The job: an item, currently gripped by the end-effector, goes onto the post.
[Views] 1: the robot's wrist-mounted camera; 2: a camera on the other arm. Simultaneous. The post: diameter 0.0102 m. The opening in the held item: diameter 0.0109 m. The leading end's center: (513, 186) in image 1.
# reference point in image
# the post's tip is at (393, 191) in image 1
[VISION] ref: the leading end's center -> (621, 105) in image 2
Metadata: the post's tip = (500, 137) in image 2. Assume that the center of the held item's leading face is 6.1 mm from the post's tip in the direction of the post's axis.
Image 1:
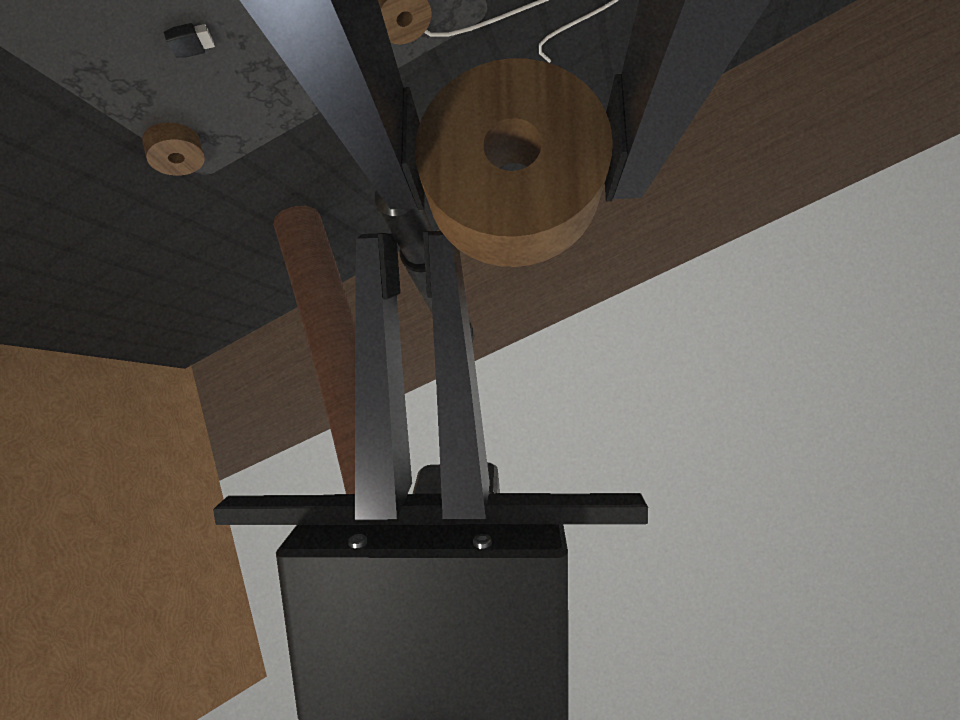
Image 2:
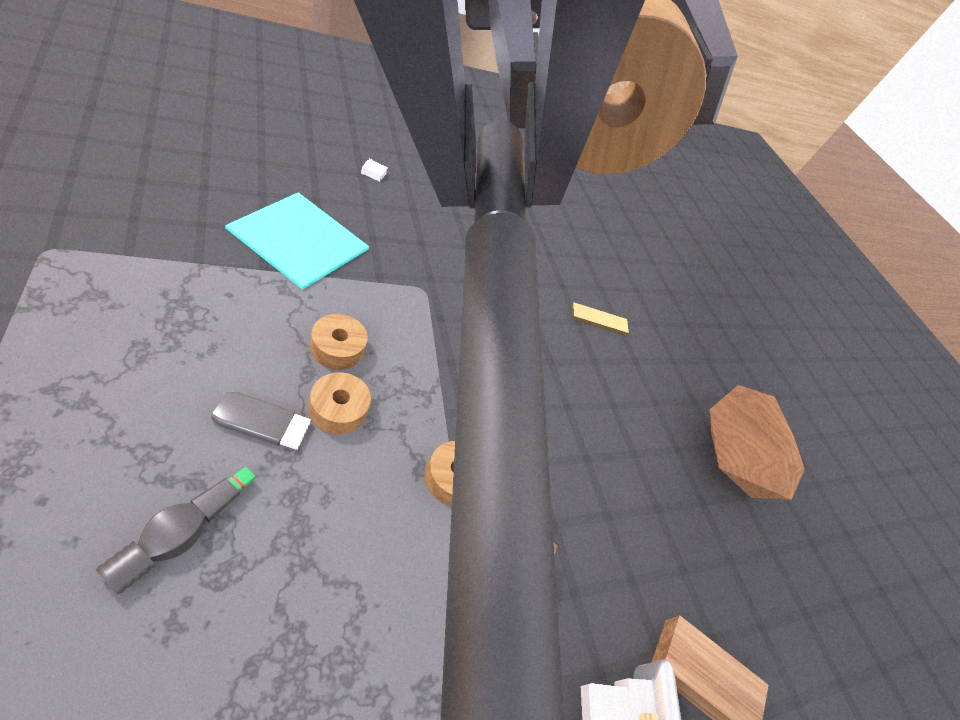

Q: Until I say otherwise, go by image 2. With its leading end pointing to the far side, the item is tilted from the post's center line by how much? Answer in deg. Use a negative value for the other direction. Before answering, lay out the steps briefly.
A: Leading end at (621, 105)
10 mm back along its center line: (615, 82)
If it were straight, that would be at (615, 82)
The difference has a component of 0.0 px to the far side
At about 4.11 px/mm, that's 0.0 / 4.11 = 0.0 mm
Its rear end leans asin(0.0 / 10) = 0° that way
Answer: 0
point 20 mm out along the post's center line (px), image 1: (369, 139)
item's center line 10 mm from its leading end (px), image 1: (512, 160)
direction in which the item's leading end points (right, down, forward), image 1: [0.07, 0.19, 0.98]
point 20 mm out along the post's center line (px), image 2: (500, 91)
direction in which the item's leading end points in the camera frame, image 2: [-0.02, 0.81, -0.58]
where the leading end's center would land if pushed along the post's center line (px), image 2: (624, 119)
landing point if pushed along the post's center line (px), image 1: (513, 200)
